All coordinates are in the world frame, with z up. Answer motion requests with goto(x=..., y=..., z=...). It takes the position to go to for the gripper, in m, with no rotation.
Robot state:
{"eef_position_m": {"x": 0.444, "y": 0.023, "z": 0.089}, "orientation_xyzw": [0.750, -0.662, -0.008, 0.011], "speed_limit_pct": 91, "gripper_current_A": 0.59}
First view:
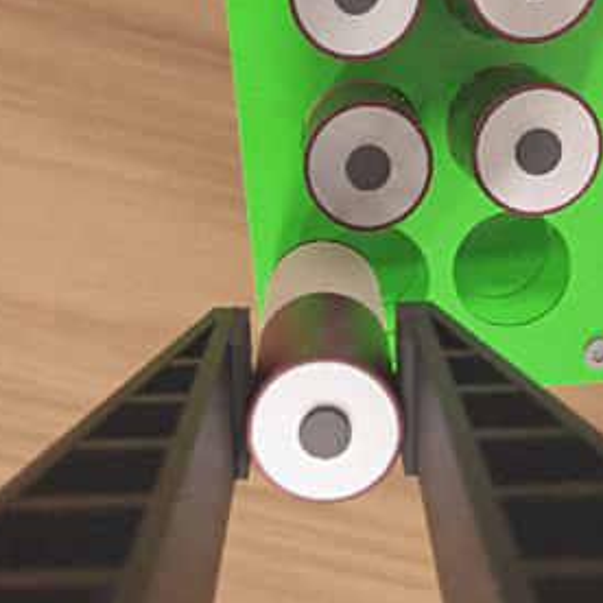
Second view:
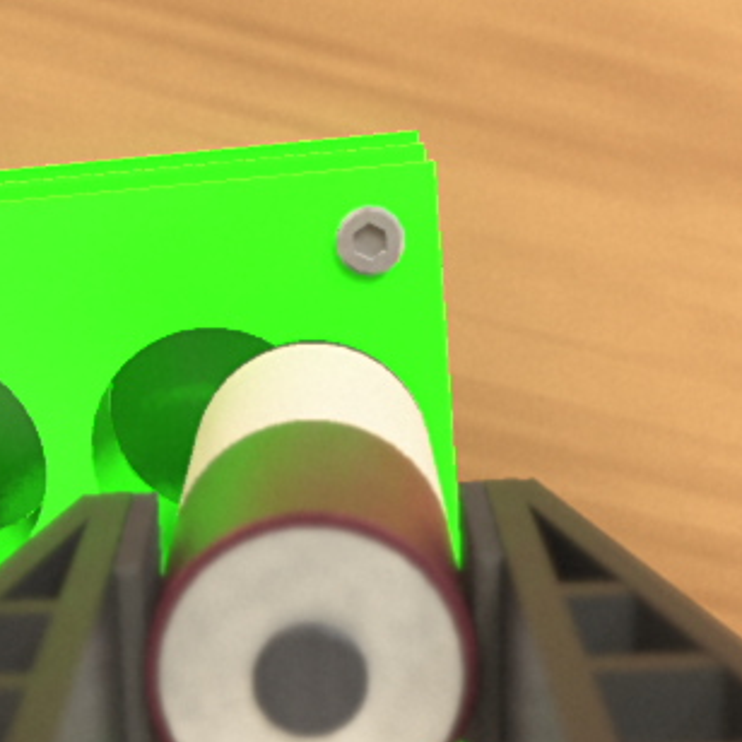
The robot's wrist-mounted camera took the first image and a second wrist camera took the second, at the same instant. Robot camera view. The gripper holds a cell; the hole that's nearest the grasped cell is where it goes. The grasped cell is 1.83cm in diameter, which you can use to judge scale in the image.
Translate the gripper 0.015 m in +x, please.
goto(x=0.459, y=0.023, z=0.089)
